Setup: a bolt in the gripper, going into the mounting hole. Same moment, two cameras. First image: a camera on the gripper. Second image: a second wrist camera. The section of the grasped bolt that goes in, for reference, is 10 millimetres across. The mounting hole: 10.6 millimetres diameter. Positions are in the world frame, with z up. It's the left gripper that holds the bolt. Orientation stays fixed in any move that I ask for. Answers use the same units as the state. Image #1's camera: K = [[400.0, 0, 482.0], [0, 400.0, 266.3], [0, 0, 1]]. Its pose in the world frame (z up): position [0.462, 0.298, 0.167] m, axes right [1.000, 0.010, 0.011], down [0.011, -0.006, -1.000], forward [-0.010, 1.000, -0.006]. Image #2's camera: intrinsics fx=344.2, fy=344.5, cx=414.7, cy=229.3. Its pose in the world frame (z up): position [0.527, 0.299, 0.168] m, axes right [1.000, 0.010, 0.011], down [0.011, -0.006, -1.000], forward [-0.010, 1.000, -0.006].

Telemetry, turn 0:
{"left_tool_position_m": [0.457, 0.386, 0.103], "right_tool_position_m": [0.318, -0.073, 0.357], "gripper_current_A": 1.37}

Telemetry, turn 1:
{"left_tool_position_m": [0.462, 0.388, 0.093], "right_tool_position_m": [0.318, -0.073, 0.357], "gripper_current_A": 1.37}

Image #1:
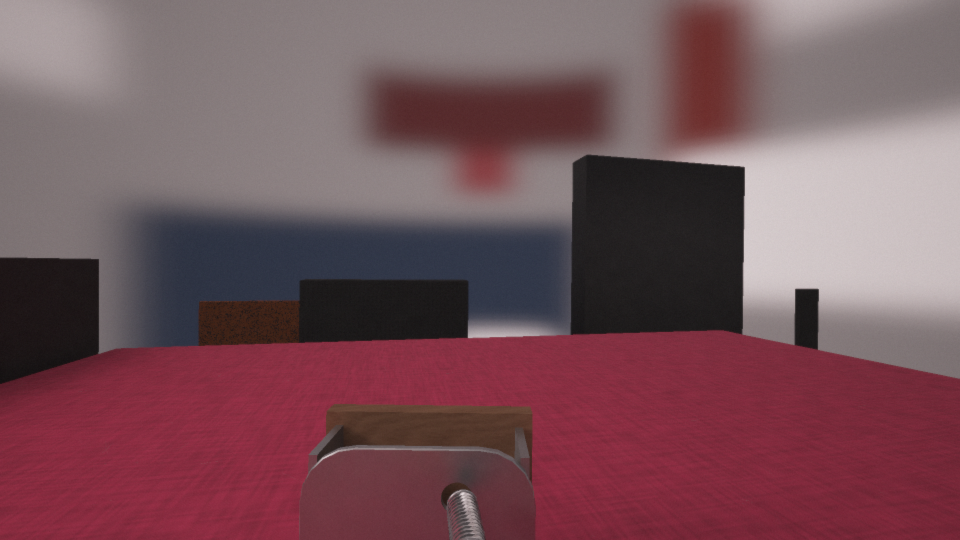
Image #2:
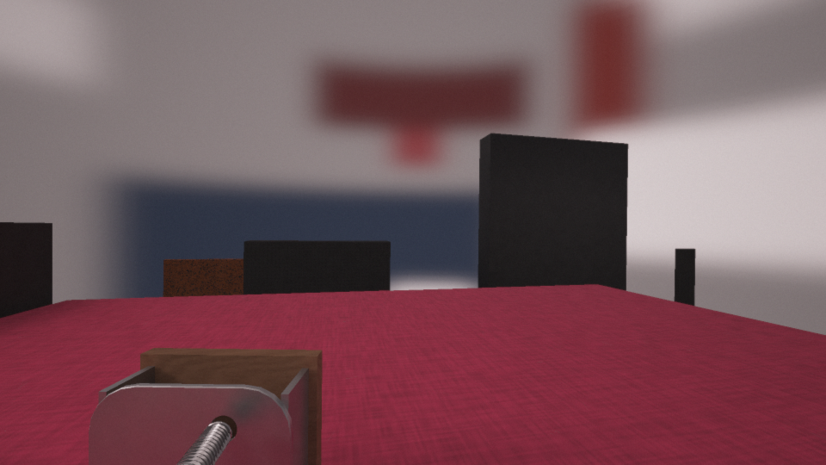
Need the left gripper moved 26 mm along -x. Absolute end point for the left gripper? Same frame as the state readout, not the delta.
[0.436, 0.388, 0.093]

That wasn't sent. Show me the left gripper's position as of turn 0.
[0.457, 0.386, 0.103]

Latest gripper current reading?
1.37 A
